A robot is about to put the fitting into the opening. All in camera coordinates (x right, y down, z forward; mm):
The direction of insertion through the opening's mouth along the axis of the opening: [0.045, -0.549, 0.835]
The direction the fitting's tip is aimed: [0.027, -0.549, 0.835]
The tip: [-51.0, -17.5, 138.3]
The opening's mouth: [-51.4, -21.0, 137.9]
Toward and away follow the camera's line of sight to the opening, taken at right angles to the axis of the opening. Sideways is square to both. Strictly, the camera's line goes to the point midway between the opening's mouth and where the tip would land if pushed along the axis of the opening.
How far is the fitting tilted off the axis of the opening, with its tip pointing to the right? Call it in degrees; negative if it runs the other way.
-0.7
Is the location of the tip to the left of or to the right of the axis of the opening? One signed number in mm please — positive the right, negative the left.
2.5
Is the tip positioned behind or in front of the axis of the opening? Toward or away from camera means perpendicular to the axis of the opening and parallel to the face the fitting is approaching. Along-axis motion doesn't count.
behind
